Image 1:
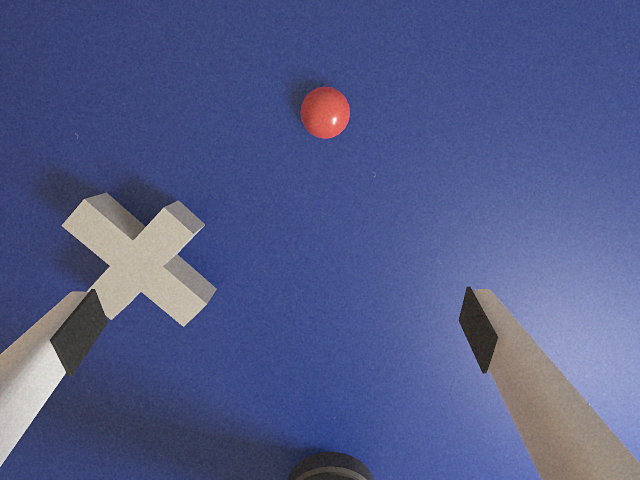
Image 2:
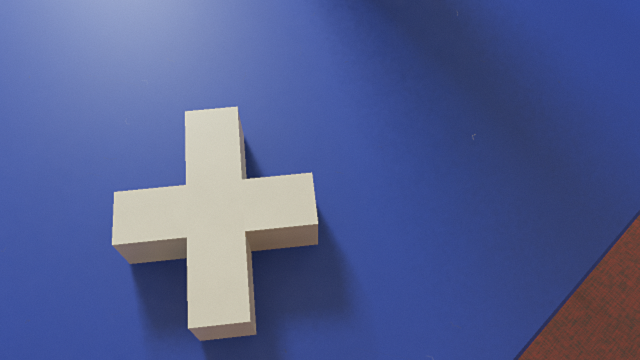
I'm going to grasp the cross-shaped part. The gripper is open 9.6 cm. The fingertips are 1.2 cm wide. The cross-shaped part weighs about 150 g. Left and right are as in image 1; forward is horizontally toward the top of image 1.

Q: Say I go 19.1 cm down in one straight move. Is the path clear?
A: Yes.
